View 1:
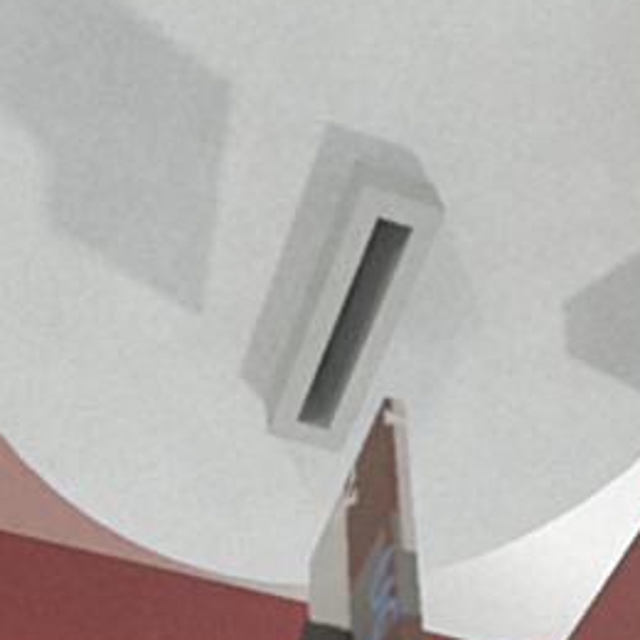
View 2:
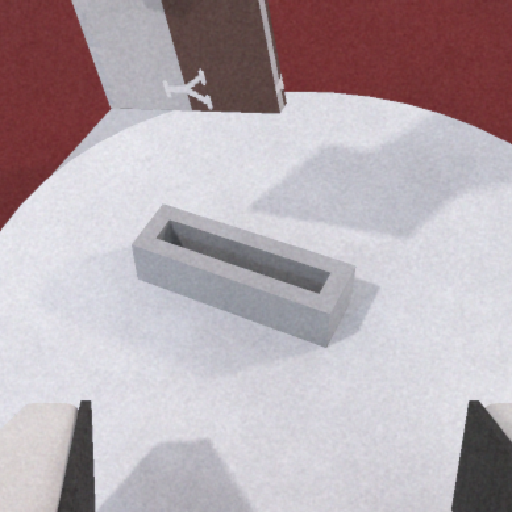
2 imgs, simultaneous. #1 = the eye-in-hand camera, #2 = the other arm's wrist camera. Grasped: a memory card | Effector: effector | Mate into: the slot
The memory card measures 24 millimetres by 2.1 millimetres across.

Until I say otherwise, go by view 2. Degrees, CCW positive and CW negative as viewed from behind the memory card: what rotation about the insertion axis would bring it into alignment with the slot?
-3°
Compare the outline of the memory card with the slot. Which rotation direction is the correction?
Clockwise
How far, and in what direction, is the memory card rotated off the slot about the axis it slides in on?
3 degrees counterclockwise
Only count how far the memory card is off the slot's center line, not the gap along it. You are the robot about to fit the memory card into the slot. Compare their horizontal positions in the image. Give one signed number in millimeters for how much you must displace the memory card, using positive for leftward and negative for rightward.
-5.2 mm
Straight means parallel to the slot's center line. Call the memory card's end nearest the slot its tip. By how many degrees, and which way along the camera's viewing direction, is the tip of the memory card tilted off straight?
6° toward the camera
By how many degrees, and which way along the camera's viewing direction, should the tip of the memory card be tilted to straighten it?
6° away from the camera
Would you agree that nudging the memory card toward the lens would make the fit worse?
No
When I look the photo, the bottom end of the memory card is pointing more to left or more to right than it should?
right
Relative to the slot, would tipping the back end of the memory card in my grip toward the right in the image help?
Yes
